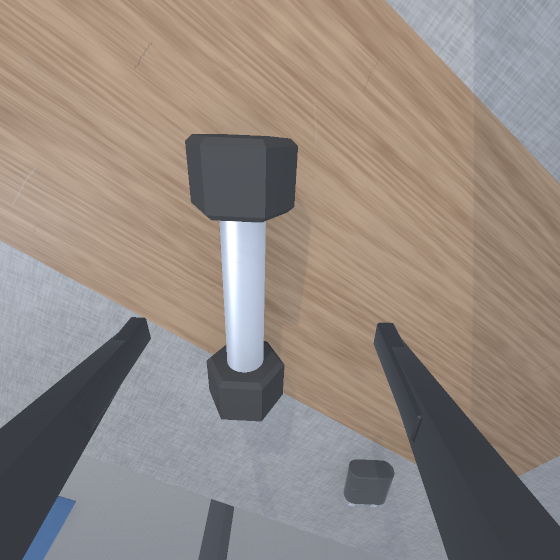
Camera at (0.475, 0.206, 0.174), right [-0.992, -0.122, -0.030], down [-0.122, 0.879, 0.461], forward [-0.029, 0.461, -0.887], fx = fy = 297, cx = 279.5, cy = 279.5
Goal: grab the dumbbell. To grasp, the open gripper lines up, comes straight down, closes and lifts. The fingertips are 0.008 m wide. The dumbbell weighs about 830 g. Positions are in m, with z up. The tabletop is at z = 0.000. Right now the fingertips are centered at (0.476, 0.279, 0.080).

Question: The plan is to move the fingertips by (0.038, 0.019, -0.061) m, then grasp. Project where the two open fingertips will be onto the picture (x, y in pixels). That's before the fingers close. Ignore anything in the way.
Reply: (130, 285) and (277, 288)

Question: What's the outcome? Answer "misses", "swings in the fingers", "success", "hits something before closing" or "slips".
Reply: success
